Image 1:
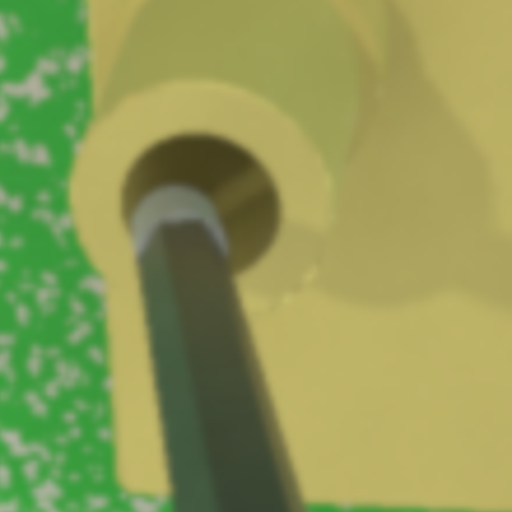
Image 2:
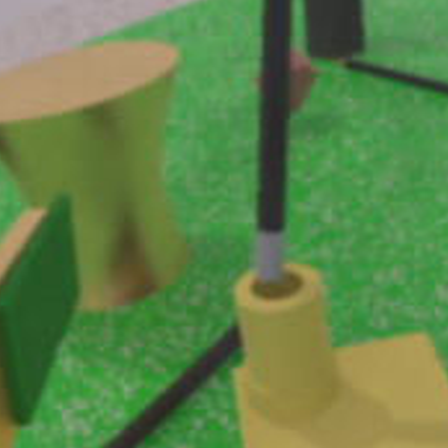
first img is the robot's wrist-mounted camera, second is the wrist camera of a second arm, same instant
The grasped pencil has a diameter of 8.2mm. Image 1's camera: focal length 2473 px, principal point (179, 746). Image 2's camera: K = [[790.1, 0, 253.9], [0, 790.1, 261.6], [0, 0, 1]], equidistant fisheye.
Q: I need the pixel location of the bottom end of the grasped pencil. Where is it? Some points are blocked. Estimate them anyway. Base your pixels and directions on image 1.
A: (174, 228)
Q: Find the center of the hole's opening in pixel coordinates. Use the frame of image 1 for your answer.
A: (200, 208)
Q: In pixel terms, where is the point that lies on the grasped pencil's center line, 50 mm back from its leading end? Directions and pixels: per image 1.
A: (204, 358)
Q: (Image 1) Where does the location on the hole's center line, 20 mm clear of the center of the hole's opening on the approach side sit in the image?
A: (169, 312)
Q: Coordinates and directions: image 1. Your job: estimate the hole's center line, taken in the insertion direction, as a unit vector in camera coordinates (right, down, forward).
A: [0.15, -0.63, 0.76]
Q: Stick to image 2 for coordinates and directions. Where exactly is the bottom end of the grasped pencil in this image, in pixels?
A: (269, 280)
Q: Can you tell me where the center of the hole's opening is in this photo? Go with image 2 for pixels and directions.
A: (277, 284)
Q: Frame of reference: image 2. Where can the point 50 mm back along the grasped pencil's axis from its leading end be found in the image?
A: (274, 101)
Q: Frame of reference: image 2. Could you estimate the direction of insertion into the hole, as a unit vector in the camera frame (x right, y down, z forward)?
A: [0.14, 0.85, 0.51]
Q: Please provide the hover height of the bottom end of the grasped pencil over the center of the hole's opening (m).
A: 0.0026 m
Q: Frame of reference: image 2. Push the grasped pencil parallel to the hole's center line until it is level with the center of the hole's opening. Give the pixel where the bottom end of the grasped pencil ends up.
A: (270, 287)
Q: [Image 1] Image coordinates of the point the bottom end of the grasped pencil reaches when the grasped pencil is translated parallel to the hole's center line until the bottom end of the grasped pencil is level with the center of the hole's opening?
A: (178, 215)
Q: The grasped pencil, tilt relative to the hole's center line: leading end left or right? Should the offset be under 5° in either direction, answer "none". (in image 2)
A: Left
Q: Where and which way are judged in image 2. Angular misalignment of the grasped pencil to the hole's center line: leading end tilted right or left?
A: Left
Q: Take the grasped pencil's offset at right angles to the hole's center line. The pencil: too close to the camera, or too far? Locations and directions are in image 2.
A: Too close
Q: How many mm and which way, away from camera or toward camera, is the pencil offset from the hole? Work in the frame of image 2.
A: 1.0 mm toward the camera.
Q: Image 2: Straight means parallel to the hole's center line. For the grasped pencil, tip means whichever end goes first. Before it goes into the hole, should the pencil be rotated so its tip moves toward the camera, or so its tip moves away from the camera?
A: It should be rotated so its tip moves away from the camera.
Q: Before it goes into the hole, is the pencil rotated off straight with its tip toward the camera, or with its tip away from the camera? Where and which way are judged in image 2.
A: It's rotated with its tip toward the camera.
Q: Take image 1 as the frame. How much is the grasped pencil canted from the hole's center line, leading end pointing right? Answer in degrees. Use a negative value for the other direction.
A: -6
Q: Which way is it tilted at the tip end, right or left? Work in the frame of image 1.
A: left
